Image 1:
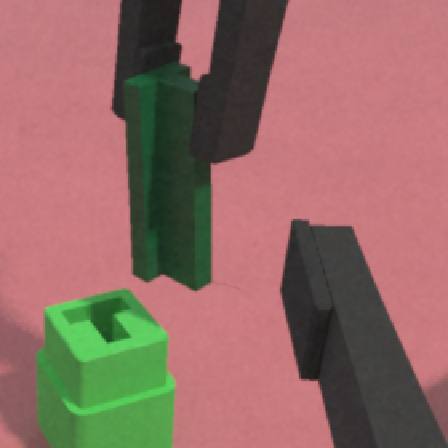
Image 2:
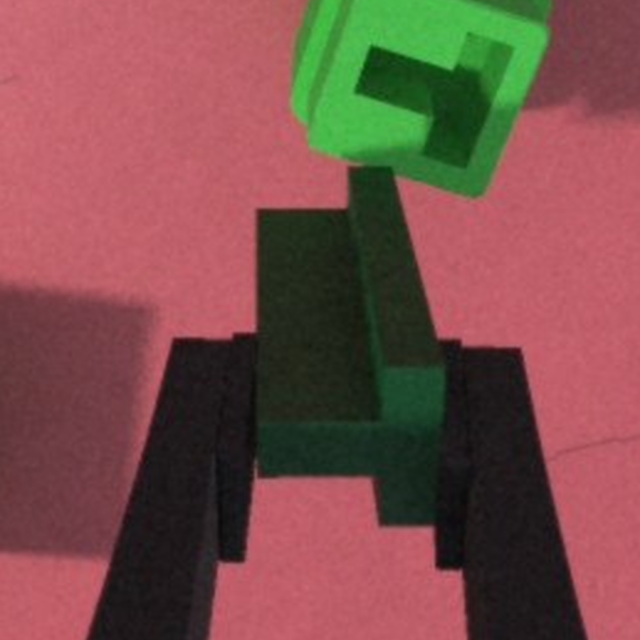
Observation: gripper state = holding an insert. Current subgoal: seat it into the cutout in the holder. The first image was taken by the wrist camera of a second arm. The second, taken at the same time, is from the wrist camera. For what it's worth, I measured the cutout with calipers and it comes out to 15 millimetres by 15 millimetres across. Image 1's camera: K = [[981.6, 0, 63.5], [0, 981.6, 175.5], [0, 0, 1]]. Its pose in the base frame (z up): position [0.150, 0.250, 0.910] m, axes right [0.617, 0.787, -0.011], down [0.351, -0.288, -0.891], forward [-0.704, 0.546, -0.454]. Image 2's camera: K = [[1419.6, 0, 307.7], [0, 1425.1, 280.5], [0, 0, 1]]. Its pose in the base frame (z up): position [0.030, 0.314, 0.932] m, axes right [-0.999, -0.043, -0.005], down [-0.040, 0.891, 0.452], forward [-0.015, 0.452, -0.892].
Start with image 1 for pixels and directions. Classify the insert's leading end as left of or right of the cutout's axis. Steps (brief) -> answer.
Tip at (179, 274), cutout at (104, 321)
Gap along the axis ≈ 13.1 mm
Pushed straight in, it lands at (176, 325)
Its miss has a component of 71.9 px right
Scale that way ≈ 4.59 px/mm
Offset = 71.9 / 4.59 = 15.7 mm
Final answer: right
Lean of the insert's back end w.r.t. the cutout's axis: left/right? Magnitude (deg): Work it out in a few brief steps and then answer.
Tip at (179, 274)
30 mm back along its center line: (176, 146)
If it were straight, that would be at (185, 146)
The difference has a component of 9.2 px left
At about 5.08 px/mm, that's 9.2 / 5.08 = 1.8 mm
Its back end leans asin(1.8 / 30) = 3° that way, so its tip points right
Final answer: left, 3°
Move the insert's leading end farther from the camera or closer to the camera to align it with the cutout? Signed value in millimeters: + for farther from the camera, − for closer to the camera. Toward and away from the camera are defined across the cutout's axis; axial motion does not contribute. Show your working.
Image 1: tip at (179, 274), cutout at (104, 321)
Image 2: tip at (322, 229), cutout at (426, 89)
Let g be the gap along the axis, d the offset away from image 1's camera, and s the offset to the right in image 1
s ≈ 15.7 mm
In image 1 it looks 10.2 mm out along the axis: 0.81 g + 0.58 d - 0.03 s = 10.2
In image 2 it looks 11.9 mm out along the axis: 0.34 g + 0.81 d + 0.49 s = 11.9
Solving: g = 13.5 mm, d = -0.5 mm
Final answer: +0.5
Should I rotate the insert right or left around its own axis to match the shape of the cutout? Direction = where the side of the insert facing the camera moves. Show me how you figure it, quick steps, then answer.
Across its tip, its midline runs from (155, 262) to (203, 287)
Matched to the cutout, that would run from (163, 259) to (195, 290)
So it's rolled about 17° right
Final answer: left
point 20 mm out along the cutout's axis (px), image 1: (105, 243)
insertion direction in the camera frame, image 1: [0.01, 0.89, 0.45]
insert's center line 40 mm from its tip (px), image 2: (345, 422)
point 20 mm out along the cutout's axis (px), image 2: (440, 158)
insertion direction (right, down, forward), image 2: [0.00, -0.45, 0.89]
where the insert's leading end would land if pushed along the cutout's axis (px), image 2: (322, 180)
